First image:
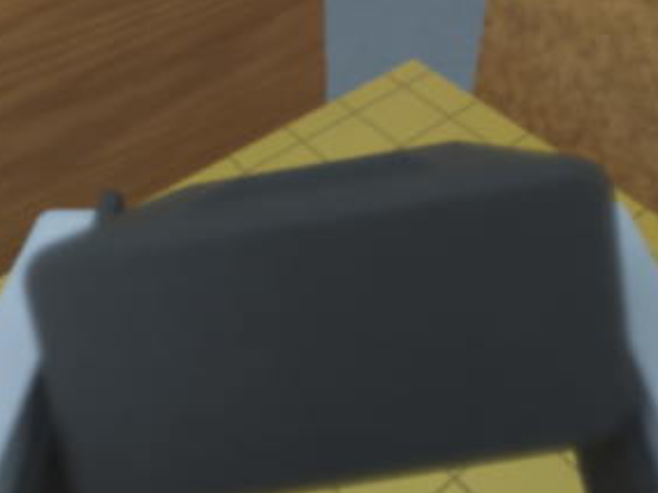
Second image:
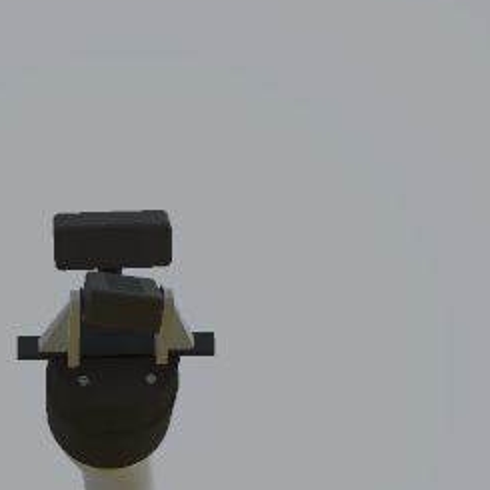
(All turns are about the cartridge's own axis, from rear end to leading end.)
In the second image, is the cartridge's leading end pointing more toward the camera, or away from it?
toward
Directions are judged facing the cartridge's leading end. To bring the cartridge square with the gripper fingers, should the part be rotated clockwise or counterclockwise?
counterclockwise
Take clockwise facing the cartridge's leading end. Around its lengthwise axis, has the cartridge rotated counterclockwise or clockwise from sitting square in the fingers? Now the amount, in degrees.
9° clockwise
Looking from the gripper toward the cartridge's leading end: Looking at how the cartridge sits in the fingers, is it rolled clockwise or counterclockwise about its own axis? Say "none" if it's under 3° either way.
counterclockwise
